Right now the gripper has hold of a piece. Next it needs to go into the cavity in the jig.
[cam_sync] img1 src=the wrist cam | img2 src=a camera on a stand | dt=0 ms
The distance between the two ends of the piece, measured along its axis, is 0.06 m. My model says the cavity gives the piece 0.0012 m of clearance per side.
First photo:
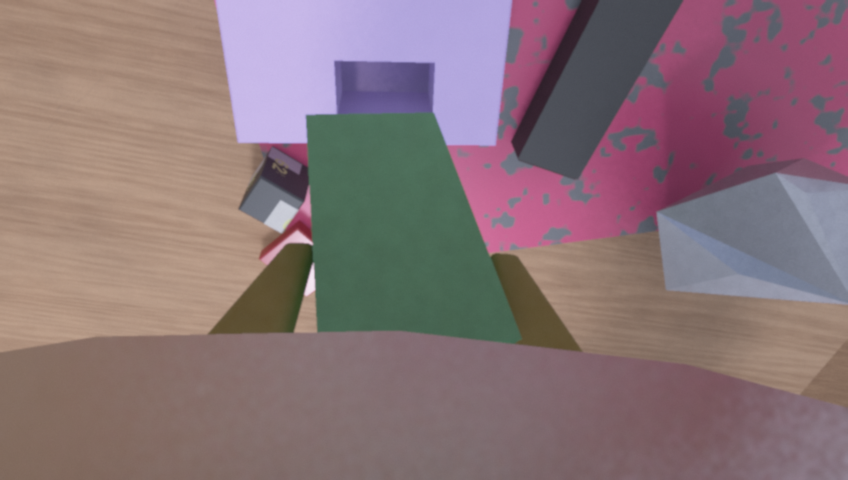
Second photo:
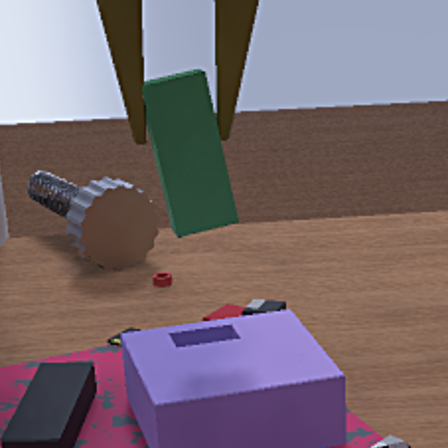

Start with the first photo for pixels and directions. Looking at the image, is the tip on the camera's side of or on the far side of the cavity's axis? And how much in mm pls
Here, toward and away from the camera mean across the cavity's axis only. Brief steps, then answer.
The first photo: tip at (370, 143), cavity at (384, 91)
The second photo: tip at (205, 227), cavity at (204, 335)
Let g be the gap along the axis, d the offset away from the first photo's camera, and s the offset to the right in the first photo
s ≈ -3.0 mm
In the first photo it looks 10.7 mm out along the axis: 0.34 g + 0.94 d + 0.02 s = 10.7
In the second photo it looks 43.7 mm out along the axis: 0.93 g + 0.37 d - 0.06 s = 43.7
Solving: g = 49.3 mm, d = -6.4 mm
Answer: 6.4 mm to the camera's side

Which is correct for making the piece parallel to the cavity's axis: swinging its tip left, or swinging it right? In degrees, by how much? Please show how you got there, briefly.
Tip at (370, 143)
30 mm back along its center line: (389, 237)
If it were straight, that would be at (365, 220)
The difference has a component of 25.0 px right
At about 6.02 px/mm, that's 25.0 / 6.02 = 4.2 mm
Its rear end leans asin(4.2 / 30) = 8° that way, so its tip points left
Answer: 8° right

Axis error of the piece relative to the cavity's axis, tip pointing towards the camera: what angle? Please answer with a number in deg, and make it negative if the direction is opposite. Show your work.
Tip at (370, 143)
30 mm back along its center line: (389, 237)
If it were straight, that would be at (365, 220)
The difference has a component of 17.2 px away from the camera
At about 5.03 px/mm, that's 17.2 / 5.03 = 3.4 mm
Its rear end leans asin(3.4 / 30) = 7° that way, so its tip points towards the camera
Answer: 7

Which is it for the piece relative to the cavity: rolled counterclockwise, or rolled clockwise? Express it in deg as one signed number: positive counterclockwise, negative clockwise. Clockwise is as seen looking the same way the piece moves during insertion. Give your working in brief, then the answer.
Across its tip, its midline runs from (307, 145) to (430, 142)
Matched to the cavity, that would run from (307, 147) to (430, 140)
So it's rolled about 2° clockwise
Answer: -2

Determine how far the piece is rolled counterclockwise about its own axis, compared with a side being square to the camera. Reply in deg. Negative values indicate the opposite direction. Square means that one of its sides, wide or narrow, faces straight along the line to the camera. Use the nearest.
-11

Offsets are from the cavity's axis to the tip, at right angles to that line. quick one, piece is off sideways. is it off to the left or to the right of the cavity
to the left

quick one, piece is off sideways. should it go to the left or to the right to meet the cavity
to the right

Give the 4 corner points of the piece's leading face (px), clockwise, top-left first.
(305, 113), (433, 111), (427, 170), (309, 174)

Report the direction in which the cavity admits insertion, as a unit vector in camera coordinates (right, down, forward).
[-0.05, -0.56, 0.83]

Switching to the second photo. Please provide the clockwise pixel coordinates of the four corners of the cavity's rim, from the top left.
(168, 333), (231, 324), (240, 338), (176, 347)

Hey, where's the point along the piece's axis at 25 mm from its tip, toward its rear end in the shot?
(191, 166)

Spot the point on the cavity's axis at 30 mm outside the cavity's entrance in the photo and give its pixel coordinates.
(199, 269)

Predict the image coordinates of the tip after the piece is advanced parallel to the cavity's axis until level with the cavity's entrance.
(214, 340)

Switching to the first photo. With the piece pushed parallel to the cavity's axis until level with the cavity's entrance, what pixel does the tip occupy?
(375, 68)

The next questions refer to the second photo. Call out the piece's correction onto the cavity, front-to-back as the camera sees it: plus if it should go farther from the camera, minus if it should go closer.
+5.7 mm

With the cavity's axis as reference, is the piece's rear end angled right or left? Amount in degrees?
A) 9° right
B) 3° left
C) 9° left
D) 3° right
C

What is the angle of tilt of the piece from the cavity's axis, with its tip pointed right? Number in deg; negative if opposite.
9
